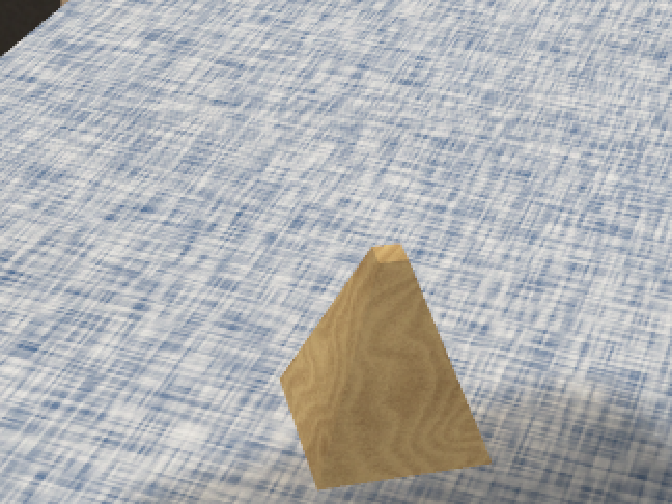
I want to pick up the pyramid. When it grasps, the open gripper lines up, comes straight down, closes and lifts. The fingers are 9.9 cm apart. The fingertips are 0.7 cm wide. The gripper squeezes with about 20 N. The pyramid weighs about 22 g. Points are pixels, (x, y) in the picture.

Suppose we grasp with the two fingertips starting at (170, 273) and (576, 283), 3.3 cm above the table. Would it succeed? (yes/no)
no
